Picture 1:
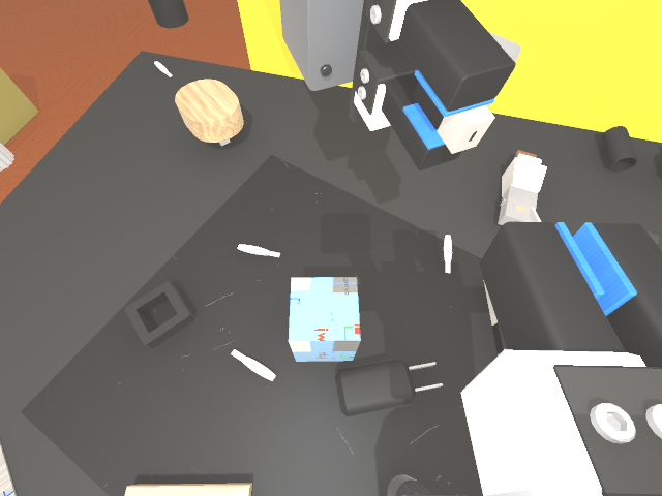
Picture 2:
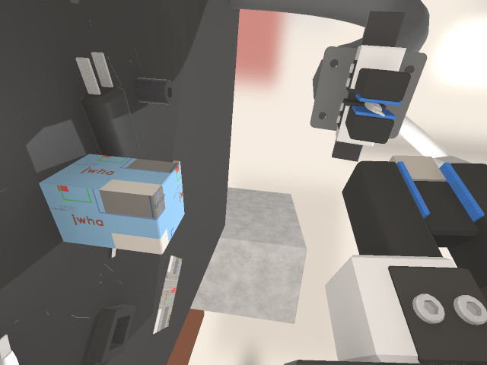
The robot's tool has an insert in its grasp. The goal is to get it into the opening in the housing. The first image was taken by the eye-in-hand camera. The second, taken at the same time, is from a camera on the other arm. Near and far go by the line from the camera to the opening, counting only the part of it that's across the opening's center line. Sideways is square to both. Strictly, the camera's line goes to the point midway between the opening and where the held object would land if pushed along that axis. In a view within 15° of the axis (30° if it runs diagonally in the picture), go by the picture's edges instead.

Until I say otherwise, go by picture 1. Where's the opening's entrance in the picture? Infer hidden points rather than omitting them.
(472, 136)
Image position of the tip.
(531, 211)
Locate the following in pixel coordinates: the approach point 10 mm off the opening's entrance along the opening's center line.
(490, 160)
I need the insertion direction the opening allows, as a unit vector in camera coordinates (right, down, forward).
[-0.38, -0.86, 0.35]
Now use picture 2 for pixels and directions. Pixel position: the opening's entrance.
(404, 165)
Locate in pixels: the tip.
(380, 113)
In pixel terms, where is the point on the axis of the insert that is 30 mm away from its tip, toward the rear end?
(369, 103)
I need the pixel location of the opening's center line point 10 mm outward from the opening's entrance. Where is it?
(394, 145)
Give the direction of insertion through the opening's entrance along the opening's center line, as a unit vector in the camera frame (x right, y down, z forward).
[-0.03, 0.78, -0.62]
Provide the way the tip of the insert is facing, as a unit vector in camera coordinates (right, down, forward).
[-0.29, 0.43, -0.86]
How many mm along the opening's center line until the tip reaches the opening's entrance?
30 mm
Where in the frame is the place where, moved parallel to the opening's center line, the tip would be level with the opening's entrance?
(408, 165)
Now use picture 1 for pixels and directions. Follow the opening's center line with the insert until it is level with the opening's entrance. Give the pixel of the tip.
(474, 133)
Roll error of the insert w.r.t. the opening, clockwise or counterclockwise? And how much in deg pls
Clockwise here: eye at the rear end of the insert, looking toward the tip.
Hard to tell from this view: probably between 6 degrees counterclockwise and 36 degrees counterclockwise. I'd look again from closer, or from another side.
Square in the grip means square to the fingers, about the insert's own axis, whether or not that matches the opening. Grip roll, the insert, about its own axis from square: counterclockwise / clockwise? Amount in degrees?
Hard to tell from this view: somewhere between 8 degrees counterclockwise and 38 degrees counterclockwise. A closer look or another angle would help.
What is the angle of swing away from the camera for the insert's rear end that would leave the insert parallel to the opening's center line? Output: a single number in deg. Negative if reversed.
28
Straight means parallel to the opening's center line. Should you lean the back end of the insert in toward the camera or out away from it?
away
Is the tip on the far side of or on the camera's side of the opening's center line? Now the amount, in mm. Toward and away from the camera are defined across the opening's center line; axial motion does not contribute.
camera's side, 1 mm
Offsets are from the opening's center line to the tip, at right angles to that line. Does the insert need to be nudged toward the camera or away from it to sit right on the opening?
Away from it
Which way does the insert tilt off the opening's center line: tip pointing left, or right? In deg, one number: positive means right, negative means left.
6
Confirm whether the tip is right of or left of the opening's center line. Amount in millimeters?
right, 1 mm
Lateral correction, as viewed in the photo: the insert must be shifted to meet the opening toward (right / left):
Left
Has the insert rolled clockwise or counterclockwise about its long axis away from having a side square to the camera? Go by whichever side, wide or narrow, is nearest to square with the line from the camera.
clockwise
